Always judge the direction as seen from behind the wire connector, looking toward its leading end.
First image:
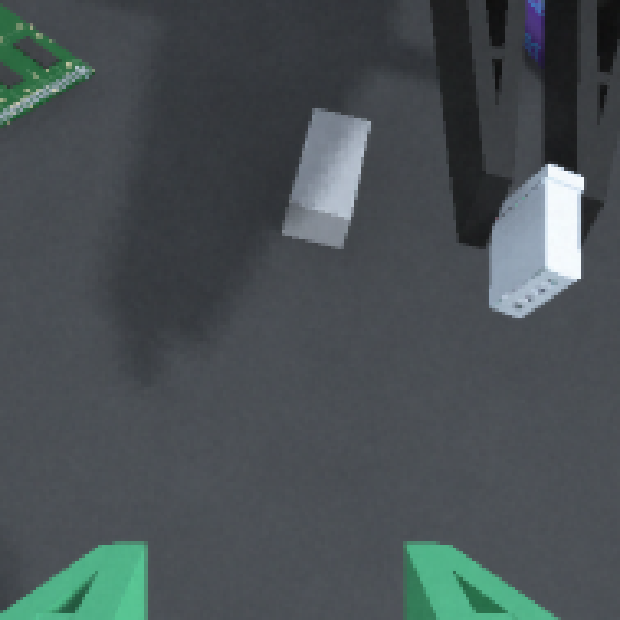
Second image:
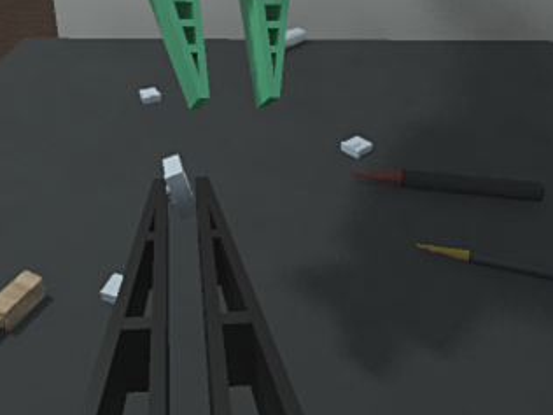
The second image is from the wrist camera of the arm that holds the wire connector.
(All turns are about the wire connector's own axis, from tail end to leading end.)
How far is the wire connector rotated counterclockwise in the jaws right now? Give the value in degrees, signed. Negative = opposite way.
17
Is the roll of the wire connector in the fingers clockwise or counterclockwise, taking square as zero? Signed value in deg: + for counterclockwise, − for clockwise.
17
